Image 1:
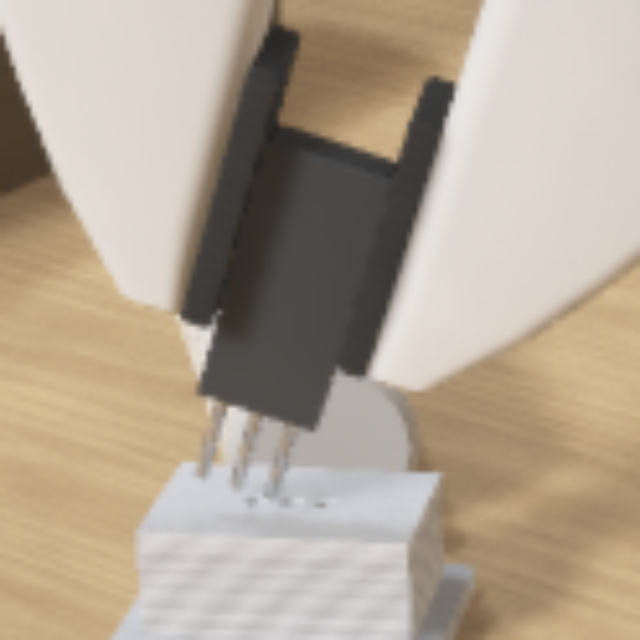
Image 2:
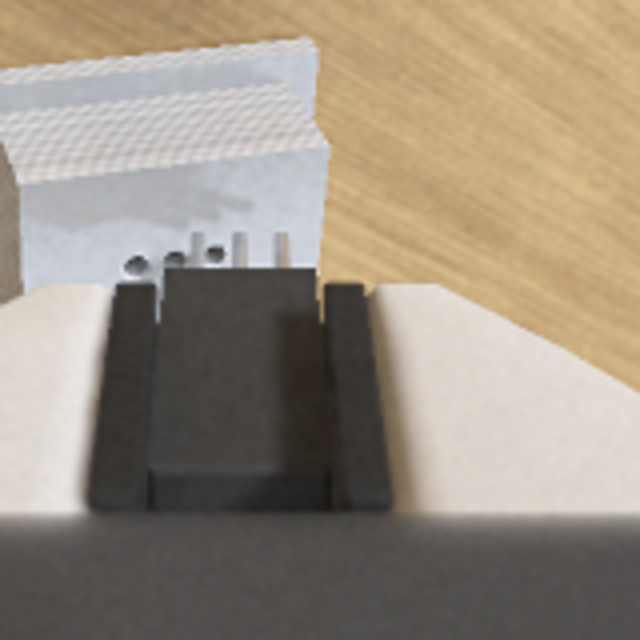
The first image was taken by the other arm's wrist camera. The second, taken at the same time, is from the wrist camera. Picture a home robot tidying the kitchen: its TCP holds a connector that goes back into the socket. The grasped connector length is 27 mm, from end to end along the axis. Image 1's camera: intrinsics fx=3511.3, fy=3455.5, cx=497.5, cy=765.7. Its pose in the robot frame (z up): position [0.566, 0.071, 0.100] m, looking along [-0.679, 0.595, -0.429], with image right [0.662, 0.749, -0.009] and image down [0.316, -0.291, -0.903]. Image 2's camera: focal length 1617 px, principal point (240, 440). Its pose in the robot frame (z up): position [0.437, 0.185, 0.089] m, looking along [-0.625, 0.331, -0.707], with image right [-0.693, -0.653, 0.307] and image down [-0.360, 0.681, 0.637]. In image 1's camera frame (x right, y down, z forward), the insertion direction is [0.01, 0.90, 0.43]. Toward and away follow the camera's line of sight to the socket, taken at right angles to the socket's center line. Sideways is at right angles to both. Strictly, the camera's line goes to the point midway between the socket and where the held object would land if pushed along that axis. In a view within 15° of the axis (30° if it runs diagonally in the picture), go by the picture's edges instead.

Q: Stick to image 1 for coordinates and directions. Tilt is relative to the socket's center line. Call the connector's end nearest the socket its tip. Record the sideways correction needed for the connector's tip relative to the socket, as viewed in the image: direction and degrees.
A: Right, 16°
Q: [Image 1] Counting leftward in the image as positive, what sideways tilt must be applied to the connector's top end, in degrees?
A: 16°
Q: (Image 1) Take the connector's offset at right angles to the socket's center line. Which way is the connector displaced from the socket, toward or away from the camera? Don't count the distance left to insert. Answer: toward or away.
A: toward
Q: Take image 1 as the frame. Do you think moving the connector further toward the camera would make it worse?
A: Yes
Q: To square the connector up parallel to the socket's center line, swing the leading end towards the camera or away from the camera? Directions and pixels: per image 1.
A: towards
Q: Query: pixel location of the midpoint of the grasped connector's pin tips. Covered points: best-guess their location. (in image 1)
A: (235, 486)
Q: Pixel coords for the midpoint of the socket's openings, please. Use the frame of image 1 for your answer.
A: (291, 502)
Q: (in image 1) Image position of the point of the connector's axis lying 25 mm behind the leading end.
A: (325, 181)
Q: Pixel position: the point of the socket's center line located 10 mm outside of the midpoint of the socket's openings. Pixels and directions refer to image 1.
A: (286, 370)
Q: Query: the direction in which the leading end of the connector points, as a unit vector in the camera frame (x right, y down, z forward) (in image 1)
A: [-0.28, 0.78, 0.56]
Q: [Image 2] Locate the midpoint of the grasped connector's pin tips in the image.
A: (240, 238)
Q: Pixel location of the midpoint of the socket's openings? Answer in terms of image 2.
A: (175, 262)
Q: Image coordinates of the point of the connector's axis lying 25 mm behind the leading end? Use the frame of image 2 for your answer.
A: (240, 471)
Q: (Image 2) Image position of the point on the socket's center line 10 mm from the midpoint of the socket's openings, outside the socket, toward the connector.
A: (223, 359)
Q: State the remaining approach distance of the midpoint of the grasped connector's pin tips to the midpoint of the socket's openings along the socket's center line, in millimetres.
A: 2.1 mm
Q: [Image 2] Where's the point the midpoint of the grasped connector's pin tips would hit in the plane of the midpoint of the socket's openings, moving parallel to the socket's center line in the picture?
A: (229, 220)
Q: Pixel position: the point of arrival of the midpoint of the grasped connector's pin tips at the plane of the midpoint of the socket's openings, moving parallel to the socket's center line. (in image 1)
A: (236, 513)
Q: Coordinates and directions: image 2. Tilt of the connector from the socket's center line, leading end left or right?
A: right
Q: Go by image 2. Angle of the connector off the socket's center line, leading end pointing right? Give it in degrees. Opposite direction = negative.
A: 13
